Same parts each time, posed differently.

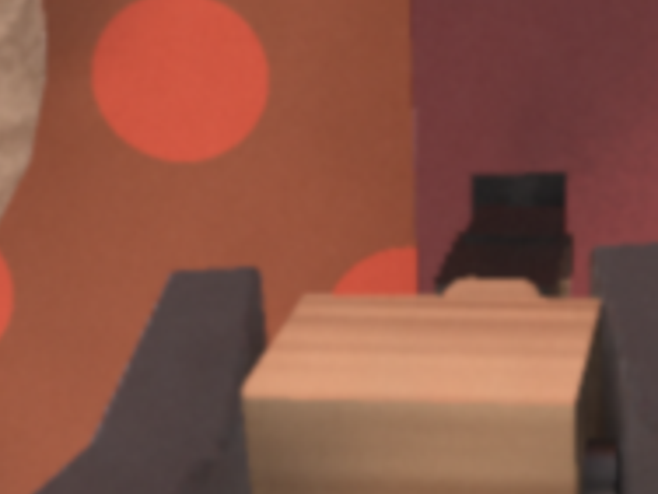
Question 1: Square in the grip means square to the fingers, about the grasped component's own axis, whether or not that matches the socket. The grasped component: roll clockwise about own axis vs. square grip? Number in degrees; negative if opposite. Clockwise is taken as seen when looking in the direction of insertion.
0

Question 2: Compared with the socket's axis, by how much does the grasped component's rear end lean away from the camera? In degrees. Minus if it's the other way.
-3

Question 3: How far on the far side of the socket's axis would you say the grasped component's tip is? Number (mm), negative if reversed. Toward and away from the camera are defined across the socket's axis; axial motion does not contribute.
0.0

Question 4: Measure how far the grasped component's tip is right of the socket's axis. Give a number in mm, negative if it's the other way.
-0.1

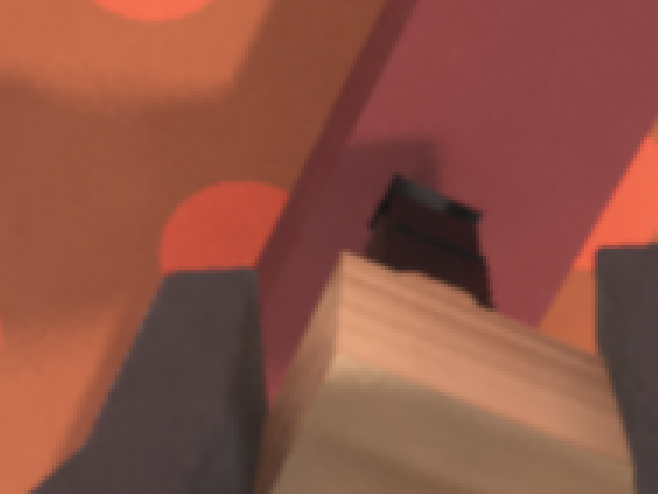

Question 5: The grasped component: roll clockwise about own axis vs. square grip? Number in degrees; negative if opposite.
27

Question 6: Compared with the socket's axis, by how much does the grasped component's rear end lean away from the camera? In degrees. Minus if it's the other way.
-5

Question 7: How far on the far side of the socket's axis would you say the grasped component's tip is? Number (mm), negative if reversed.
0.1

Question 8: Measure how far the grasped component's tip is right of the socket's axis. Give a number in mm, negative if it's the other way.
0.0

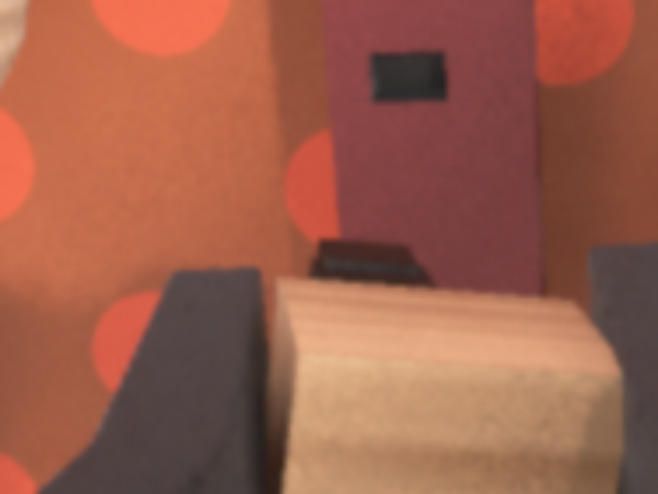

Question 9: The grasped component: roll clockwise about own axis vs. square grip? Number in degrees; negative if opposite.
10

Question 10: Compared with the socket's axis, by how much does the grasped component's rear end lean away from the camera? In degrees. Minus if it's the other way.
-10

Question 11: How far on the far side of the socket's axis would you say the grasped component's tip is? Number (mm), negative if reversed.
2.8

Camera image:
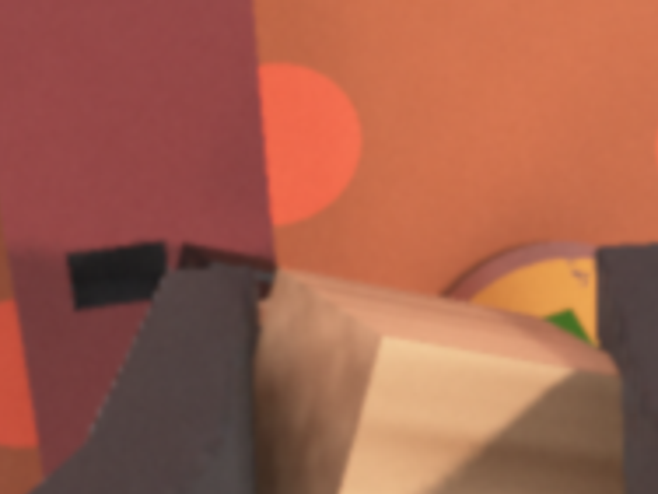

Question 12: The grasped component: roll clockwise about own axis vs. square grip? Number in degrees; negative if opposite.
20

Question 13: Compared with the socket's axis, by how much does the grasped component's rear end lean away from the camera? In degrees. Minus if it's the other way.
-9

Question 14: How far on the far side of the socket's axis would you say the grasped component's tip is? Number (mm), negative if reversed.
-1.8

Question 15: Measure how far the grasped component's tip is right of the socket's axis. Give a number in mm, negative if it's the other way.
8.9

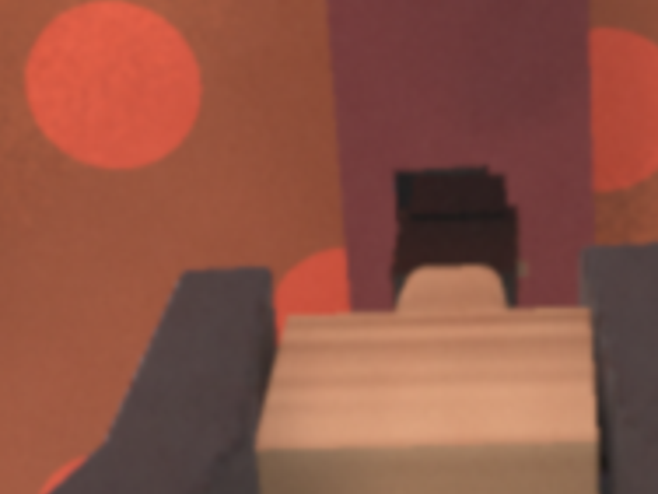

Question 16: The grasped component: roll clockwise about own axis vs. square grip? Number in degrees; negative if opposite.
0

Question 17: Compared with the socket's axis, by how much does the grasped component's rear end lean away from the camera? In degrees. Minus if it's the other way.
6

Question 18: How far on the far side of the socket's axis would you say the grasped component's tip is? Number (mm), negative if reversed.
-3.2

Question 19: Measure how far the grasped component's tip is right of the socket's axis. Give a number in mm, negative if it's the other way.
1.9

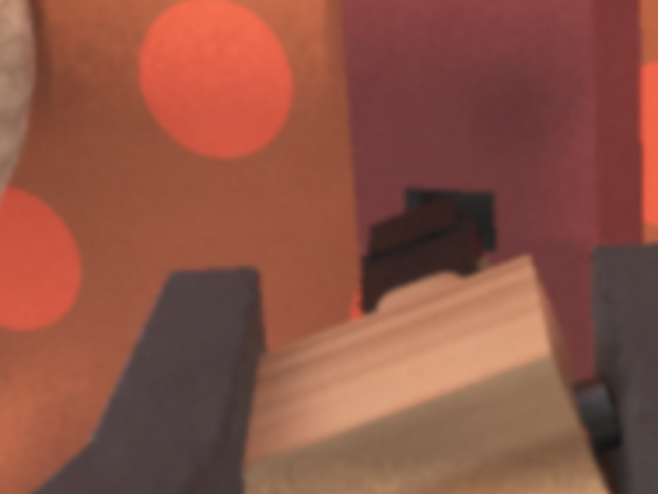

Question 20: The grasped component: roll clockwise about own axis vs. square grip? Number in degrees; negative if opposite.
-18

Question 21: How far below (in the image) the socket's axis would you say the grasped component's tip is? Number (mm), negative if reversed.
-2.6

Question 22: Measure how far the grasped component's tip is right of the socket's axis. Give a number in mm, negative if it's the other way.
0.4

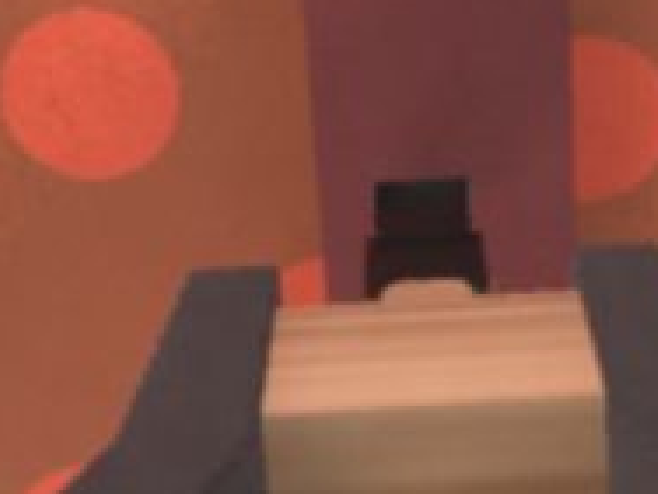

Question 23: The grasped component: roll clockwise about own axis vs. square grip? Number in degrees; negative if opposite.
0

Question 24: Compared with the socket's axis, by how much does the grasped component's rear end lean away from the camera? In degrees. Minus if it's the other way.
0

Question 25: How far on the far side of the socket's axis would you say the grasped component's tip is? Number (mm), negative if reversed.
0.0

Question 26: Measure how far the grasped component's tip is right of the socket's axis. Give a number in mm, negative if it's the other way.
0.0

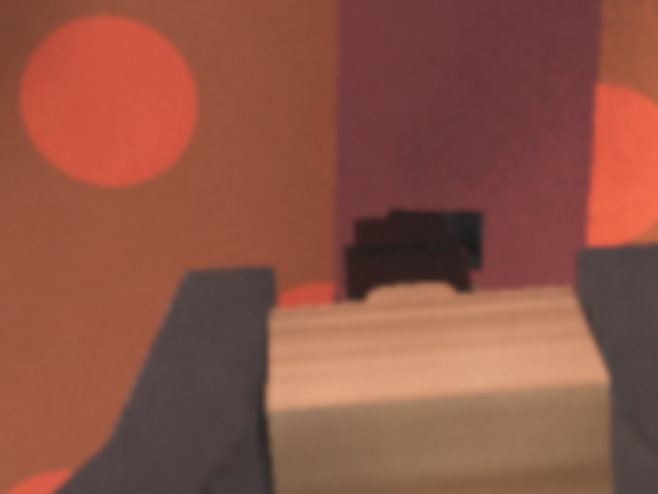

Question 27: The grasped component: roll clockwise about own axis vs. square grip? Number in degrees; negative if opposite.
0

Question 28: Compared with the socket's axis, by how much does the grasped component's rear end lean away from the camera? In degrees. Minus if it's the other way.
0

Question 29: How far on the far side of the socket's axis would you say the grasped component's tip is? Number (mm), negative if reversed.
-2.8

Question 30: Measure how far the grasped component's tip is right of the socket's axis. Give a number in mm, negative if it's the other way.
-3.6
